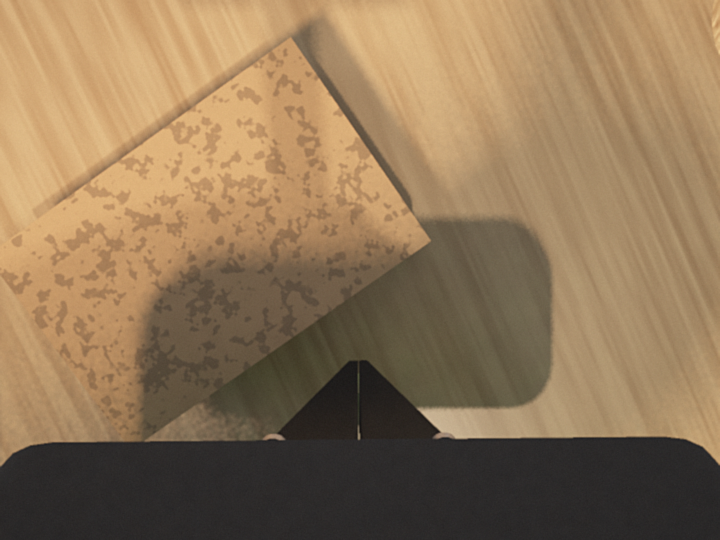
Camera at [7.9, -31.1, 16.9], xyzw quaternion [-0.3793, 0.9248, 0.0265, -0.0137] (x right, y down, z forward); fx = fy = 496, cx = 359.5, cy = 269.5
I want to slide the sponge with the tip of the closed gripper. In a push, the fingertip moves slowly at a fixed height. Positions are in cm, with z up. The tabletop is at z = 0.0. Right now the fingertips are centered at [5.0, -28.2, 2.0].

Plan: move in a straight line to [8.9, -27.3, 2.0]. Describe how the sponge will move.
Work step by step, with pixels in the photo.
The push goes from [358, 376] to [244, 305].
In the photo, it goes mostly left.
The center of mass is at [223, 247]. Projected to the push's height, it's at [217, 248].
The push's line passes below the center of mass.
Pushing left, below the center of mass, turns it clockwise.
Answer: It slides, and turns clockwise by about 10° (seen from above).

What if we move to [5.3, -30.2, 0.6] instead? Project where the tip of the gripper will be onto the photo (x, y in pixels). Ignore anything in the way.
[392, 314]

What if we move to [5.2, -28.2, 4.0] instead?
[351, 390]
